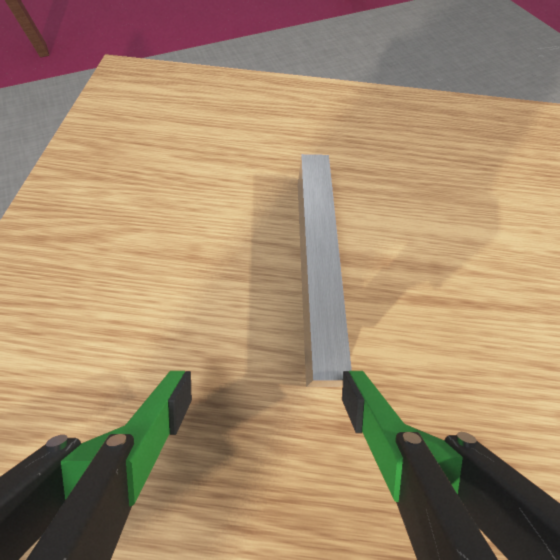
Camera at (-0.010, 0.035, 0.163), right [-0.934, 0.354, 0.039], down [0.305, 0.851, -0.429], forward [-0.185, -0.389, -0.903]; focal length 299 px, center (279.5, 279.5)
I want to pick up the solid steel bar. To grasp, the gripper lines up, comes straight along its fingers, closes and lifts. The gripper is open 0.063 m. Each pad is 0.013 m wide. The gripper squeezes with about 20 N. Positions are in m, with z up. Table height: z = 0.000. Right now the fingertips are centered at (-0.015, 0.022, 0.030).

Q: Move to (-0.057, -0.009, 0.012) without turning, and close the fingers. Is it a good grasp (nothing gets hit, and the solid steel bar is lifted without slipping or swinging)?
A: Yes.
